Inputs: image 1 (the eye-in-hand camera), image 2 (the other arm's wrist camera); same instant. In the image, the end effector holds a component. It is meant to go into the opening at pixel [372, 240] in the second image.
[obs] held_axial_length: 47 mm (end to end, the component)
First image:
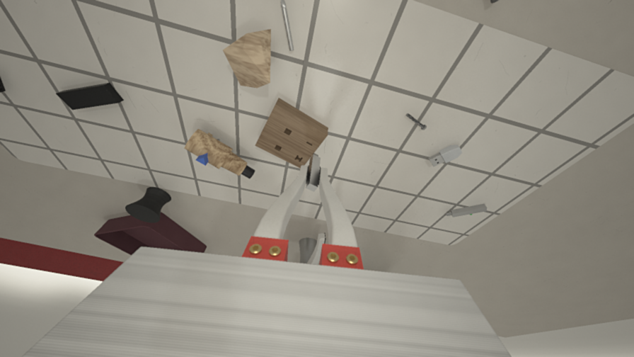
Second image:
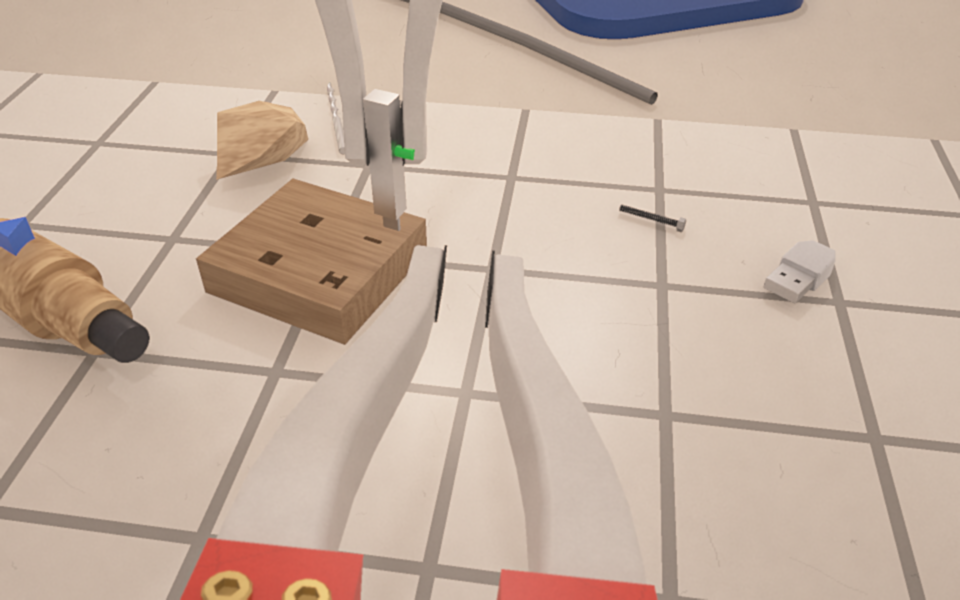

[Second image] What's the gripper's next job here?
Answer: Shift the component 0.0066 m left and 0.0065 m farther from the camera. Then guide it straight in.
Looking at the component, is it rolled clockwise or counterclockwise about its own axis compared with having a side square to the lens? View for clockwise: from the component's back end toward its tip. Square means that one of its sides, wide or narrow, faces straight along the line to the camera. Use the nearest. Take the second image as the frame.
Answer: clockwise
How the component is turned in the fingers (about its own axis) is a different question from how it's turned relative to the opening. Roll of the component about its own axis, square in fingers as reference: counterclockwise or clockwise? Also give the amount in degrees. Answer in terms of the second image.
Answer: 25° clockwise
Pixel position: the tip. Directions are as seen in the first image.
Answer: [315, 154]
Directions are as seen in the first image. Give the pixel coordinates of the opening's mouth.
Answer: [309, 143]
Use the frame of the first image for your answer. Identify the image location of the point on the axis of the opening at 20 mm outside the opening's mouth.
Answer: [307, 155]
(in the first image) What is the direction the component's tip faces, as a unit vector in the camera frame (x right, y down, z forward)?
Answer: [0.06, -0.69, 0.72]
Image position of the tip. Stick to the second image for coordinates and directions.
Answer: [391, 228]
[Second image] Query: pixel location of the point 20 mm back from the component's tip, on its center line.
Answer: [387, 175]
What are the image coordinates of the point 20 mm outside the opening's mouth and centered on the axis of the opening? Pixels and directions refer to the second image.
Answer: [367, 190]
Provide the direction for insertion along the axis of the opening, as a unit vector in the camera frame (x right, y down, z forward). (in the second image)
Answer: [0.00, 0.75, 0.66]
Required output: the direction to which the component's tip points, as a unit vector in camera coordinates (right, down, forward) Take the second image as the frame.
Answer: [0.00, 0.75, 0.66]
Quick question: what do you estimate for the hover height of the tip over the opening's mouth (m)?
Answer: 0.0091
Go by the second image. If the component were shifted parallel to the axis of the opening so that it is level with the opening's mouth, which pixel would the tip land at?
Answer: [393, 250]
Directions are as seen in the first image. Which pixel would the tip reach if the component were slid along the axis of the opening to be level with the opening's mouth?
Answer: [316, 149]
